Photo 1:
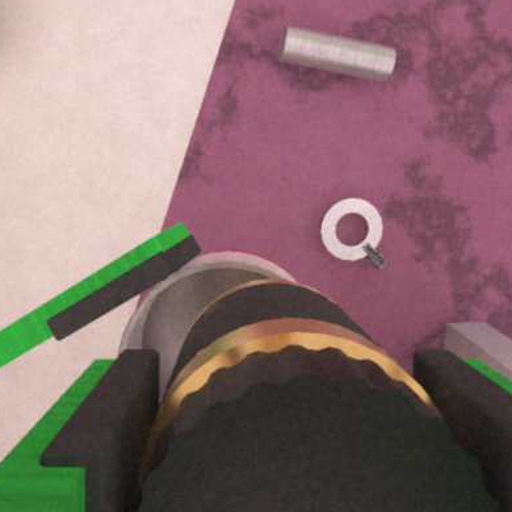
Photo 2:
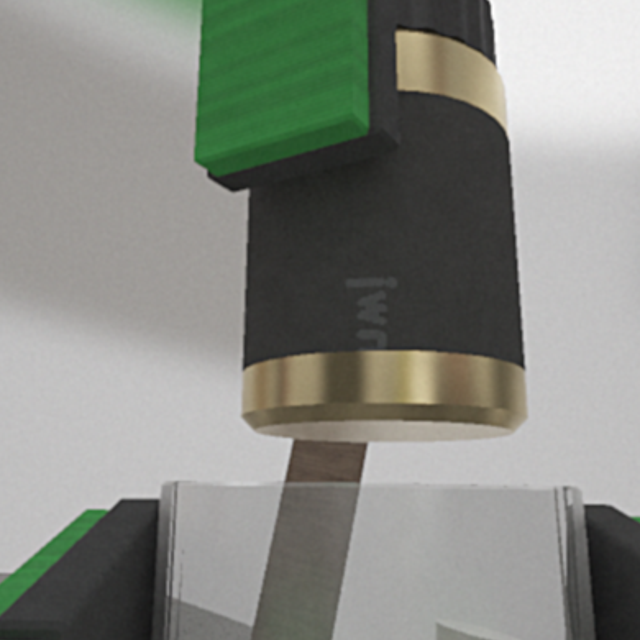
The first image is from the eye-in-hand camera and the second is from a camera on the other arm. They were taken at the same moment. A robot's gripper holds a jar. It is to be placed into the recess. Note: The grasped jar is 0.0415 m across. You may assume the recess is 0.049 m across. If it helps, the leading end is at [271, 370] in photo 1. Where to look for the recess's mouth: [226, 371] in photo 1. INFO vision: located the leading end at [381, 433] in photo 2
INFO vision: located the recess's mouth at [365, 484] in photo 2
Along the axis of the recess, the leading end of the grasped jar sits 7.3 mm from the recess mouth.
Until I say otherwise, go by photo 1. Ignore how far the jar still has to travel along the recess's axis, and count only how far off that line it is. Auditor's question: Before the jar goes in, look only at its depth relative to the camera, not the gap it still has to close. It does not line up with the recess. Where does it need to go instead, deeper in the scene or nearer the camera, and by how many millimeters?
Deeper in the scene, 1.7 mm

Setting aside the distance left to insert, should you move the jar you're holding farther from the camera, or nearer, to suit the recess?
Farther

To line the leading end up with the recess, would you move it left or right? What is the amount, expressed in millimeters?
10.4 mm left

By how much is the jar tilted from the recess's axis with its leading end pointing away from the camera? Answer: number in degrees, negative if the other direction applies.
0
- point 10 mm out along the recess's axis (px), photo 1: [225, 385]
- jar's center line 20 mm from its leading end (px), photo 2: [379, 302]
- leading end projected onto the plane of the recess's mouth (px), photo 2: [382, 484]
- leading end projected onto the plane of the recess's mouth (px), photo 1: [269, 361]
